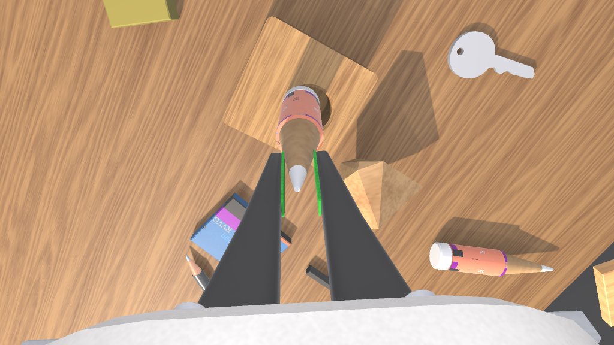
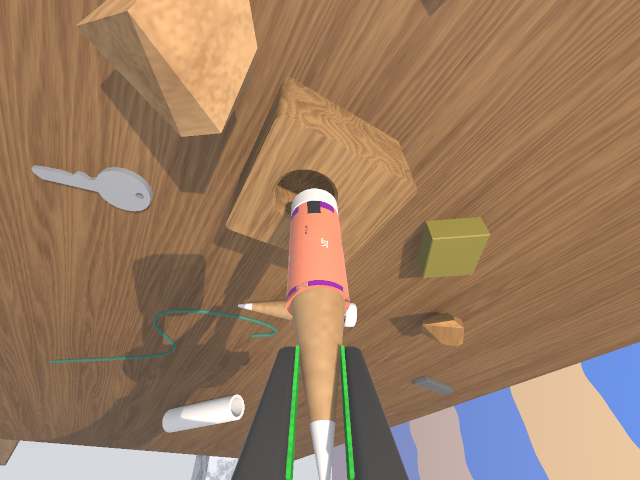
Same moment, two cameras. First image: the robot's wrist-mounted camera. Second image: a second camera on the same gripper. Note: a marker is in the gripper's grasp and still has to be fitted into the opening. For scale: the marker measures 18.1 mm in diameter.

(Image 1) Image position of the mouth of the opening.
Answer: (308, 110)
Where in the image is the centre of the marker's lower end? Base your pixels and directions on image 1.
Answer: (301, 103)
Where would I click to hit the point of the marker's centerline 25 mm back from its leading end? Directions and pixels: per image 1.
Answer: (300, 119)
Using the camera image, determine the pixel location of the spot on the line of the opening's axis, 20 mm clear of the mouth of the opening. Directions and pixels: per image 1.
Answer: (309, 120)
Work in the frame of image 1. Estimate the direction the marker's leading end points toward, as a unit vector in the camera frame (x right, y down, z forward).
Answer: [0.00, -0.44, 0.90]
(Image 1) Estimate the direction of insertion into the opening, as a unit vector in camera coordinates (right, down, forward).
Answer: [-0.02, -0.39, 0.92]
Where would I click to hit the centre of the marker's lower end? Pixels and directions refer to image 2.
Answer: (314, 206)
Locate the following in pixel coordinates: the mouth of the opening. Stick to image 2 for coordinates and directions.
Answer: (304, 198)
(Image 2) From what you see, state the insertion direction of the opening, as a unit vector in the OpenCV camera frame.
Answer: [-0.01, -0.72, 0.70]
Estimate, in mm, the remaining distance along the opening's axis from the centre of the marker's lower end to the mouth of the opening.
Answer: 0.7 mm
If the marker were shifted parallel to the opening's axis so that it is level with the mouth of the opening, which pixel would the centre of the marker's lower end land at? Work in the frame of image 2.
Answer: (314, 205)
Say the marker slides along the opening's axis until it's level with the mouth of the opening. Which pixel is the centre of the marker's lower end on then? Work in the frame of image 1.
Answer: (301, 103)
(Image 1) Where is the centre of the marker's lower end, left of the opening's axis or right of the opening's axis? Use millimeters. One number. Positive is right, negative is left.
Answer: -3.8
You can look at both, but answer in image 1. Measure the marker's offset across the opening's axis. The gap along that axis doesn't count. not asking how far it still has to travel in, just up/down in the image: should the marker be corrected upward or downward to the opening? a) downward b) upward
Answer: a
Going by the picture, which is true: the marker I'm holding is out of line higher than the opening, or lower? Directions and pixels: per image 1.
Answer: higher
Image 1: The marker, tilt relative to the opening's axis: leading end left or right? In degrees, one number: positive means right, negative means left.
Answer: 1
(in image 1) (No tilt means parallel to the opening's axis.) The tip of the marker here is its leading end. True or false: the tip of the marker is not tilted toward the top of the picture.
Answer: False
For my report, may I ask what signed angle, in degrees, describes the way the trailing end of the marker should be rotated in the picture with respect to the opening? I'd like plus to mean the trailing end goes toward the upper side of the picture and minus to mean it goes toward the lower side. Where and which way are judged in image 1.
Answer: +3°
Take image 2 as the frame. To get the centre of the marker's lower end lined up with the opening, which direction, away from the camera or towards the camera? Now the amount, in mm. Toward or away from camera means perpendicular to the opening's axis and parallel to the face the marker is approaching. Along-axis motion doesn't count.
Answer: 3.5 mm towards
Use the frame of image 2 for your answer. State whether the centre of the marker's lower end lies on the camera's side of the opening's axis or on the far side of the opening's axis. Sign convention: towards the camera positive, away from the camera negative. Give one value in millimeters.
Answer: -3.5
